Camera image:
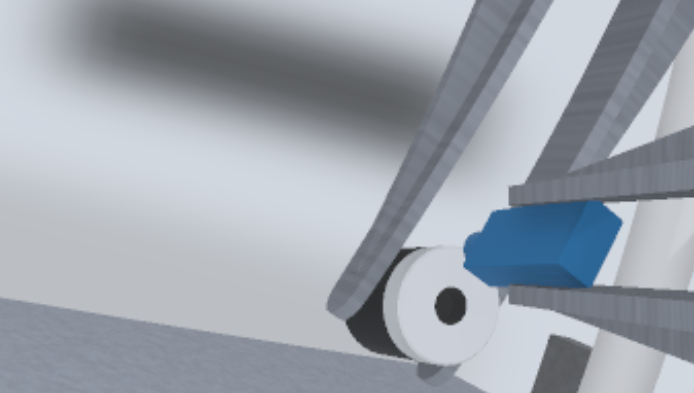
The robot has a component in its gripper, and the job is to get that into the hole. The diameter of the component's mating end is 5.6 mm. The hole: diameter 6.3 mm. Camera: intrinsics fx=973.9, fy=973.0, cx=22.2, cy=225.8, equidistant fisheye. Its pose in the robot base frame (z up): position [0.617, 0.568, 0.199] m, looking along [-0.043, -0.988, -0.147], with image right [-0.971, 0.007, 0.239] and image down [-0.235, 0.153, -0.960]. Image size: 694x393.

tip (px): (478, 249)
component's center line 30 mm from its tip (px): (580, 242)
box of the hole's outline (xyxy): [434, 286, 466, 324]
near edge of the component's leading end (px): (462, 249)
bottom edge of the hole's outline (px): (450, 324)
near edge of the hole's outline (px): (434, 305)
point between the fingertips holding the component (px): (527, 244)
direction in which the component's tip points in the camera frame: [-0.01, 0.05, 1.00]
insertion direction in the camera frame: [-0.07, 0.04, 1.00]
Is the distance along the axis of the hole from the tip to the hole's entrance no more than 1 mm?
no
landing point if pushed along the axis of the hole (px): (450, 251)
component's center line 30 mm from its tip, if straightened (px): (592, 244)
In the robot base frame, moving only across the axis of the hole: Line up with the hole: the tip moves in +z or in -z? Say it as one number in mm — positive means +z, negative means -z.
-9
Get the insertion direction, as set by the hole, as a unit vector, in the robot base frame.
[0.02, -0.98, -0.21]
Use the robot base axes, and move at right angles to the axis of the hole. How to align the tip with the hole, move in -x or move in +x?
-x
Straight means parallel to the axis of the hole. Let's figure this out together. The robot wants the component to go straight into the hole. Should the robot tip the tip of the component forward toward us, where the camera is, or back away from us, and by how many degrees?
Forward toward us, 3.8 degrees.
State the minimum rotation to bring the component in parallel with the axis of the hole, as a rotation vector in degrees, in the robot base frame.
[0, -1, 4]
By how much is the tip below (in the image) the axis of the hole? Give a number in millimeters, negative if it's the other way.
-9
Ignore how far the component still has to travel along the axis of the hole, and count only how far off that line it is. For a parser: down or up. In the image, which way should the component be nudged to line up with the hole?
down
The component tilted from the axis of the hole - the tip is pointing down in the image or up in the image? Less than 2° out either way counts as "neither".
neither
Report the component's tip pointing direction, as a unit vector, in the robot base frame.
[-0.05, -0.98, -0.20]
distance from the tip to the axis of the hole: 9 mm
